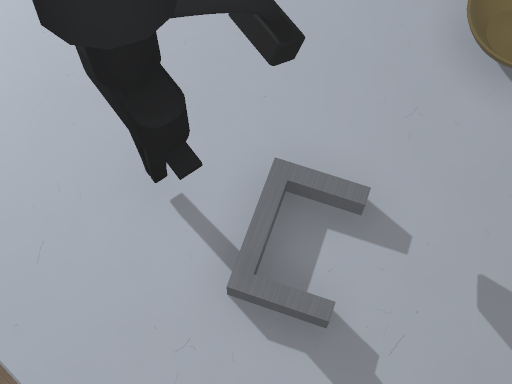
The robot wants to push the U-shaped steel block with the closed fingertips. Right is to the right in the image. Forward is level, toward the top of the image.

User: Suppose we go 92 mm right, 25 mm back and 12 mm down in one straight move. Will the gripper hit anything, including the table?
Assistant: Yes.
